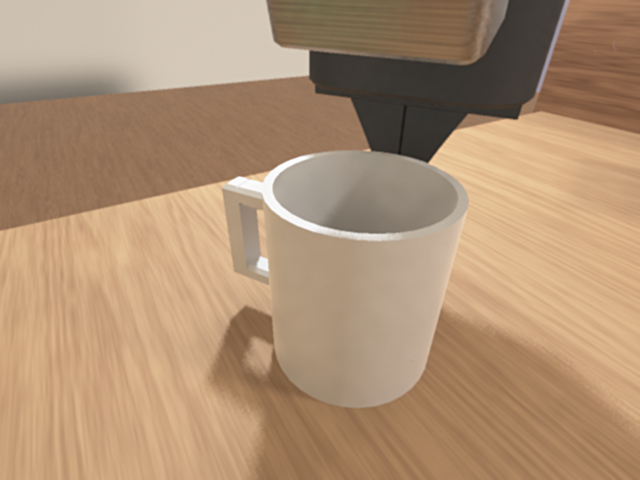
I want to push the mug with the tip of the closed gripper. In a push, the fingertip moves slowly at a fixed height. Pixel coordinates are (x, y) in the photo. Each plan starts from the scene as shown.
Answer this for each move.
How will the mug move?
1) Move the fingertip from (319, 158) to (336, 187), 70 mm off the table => It slides along with almost no turn.
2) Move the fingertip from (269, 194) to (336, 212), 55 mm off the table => It slides, and turns clockwise by about 20° (seen from above).
